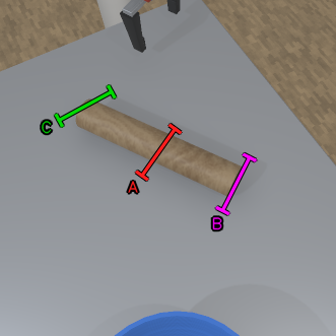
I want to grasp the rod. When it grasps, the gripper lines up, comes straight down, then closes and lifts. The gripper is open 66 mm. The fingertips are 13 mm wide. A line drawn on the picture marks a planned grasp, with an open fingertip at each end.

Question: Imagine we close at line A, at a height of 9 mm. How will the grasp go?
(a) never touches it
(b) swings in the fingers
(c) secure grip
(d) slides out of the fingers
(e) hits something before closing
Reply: c
